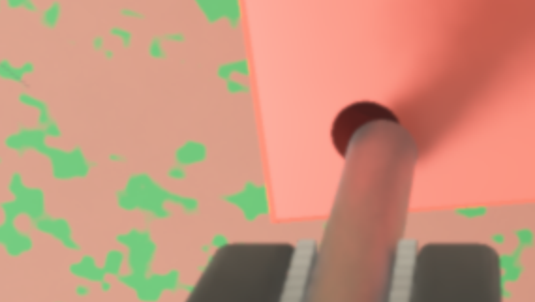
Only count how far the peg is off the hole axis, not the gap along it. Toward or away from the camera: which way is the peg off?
Away from the camera

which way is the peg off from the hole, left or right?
right

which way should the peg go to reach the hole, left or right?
left

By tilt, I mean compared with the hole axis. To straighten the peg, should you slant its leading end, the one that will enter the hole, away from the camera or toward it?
toward

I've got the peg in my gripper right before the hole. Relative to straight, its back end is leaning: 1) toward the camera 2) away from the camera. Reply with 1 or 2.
1

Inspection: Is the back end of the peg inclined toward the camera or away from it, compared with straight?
The back end is inclined 3° toward the camera.
